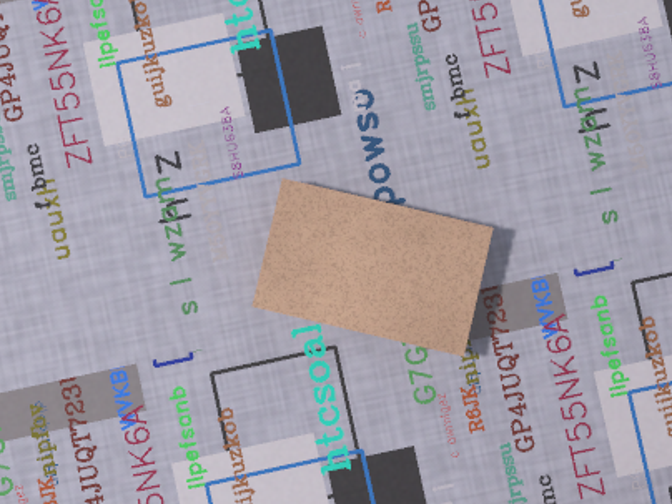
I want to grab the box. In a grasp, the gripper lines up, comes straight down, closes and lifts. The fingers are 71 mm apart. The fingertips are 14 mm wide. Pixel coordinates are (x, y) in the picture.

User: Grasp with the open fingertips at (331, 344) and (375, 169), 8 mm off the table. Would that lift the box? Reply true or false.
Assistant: true
